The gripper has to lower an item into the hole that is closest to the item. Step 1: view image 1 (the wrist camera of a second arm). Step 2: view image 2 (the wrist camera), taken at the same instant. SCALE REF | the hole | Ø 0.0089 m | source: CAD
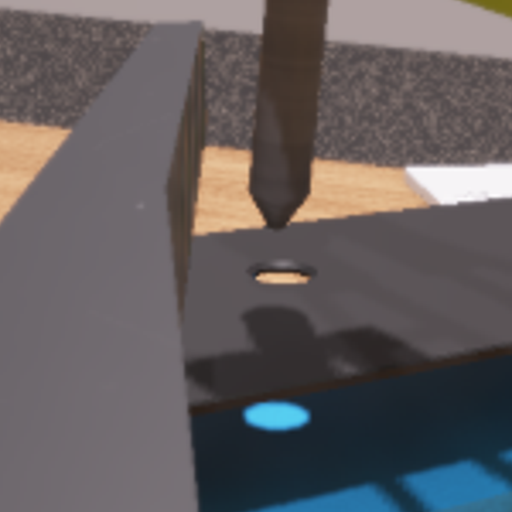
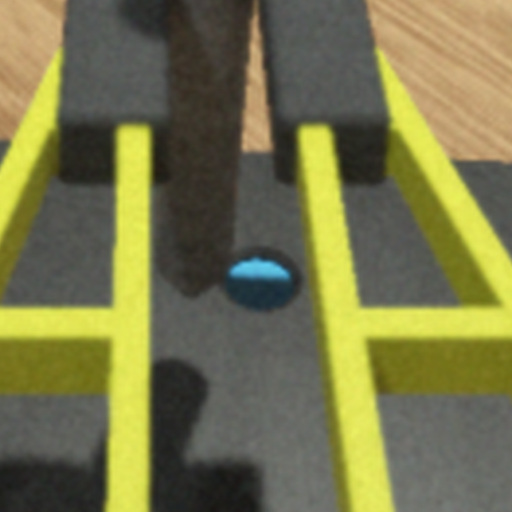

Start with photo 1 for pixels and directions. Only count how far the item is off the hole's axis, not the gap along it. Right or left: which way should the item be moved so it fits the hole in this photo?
right
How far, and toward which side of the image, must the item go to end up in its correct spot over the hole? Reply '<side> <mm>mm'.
right 1.2mm
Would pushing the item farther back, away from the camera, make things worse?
No
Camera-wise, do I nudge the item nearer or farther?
farther
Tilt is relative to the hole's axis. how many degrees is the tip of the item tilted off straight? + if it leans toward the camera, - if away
-1.8°
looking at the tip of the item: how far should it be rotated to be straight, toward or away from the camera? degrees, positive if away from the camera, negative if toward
-1.8°
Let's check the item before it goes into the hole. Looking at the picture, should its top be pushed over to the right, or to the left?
Left
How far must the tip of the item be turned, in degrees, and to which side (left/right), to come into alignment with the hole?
2.8 degrees, right
